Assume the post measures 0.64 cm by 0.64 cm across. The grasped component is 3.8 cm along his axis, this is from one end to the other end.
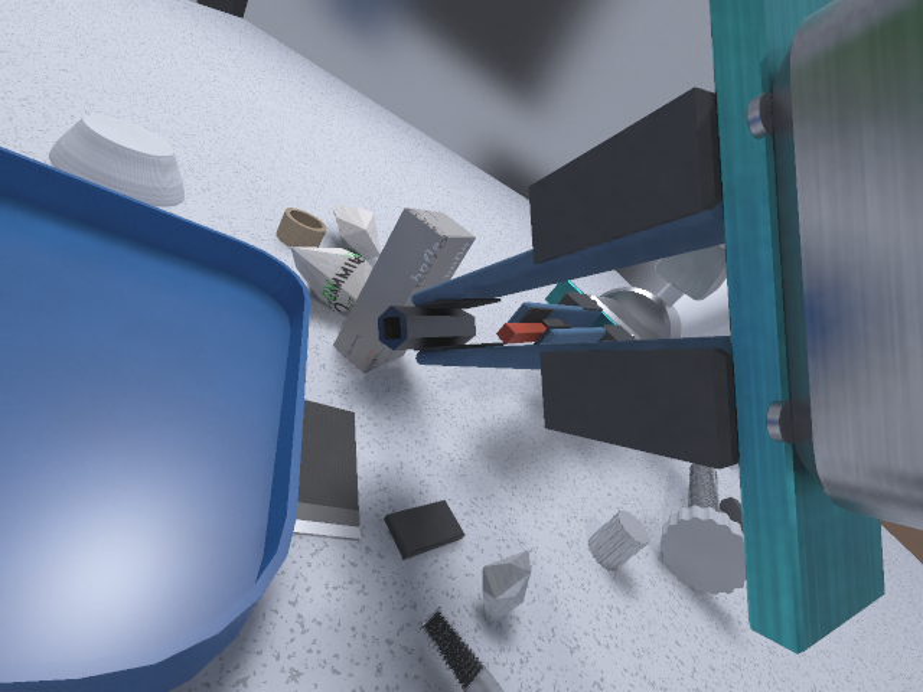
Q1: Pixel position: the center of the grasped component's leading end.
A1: (462, 327)

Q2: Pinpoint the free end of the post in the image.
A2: (505, 333)

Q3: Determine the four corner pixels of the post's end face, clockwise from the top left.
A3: (505, 322), (515, 333), (505, 344), (495, 334)

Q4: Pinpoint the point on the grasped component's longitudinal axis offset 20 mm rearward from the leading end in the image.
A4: (428, 327)

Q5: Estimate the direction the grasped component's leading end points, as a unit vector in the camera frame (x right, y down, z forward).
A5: [0.56, -0.04, 0.82]

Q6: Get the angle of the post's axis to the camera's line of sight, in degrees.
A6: 29

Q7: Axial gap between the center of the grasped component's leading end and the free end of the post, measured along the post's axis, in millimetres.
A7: 22 mm

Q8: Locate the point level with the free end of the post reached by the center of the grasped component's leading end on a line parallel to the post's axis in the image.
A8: (492, 326)

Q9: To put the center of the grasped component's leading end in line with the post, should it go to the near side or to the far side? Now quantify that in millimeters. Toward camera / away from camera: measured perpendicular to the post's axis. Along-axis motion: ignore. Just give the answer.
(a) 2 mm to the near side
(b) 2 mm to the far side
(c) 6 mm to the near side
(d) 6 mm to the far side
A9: c

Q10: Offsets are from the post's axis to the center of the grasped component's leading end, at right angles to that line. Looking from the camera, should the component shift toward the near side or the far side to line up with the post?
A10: Near side

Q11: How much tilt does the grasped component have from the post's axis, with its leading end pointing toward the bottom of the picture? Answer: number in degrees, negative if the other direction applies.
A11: 0

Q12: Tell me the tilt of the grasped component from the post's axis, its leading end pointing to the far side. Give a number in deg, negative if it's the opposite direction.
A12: 0

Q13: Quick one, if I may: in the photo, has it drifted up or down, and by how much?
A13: Up, 3 mm

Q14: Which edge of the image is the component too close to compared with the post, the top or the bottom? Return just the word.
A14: top
